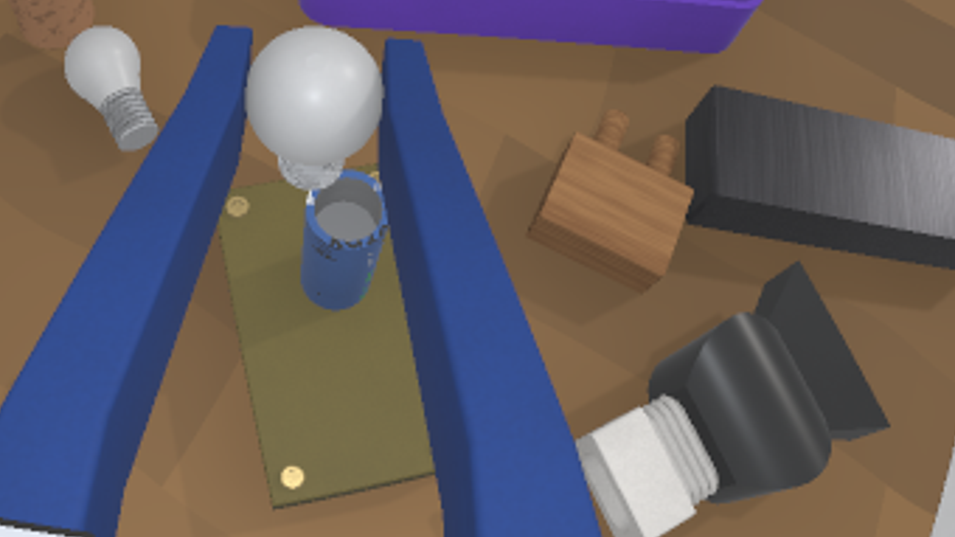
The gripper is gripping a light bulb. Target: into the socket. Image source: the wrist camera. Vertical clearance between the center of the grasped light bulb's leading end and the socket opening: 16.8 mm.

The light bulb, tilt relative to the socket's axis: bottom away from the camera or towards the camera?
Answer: Away
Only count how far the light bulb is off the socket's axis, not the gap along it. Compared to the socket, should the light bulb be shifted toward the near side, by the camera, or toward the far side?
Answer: Toward the near side, 1 mm.
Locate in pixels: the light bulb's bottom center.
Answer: (310, 160)
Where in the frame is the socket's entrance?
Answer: (348, 209)
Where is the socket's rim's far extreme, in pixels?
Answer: (352, 178)
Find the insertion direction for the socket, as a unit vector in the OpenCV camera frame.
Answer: [-0.04, 0.49, 0.87]
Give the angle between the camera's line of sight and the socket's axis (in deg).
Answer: 23
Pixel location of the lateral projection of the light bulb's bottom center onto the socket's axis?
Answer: (355, 172)
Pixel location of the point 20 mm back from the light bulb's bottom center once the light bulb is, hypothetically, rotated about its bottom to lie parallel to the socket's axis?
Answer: (315, 105)
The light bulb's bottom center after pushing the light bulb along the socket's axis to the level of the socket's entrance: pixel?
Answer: (307, 197)
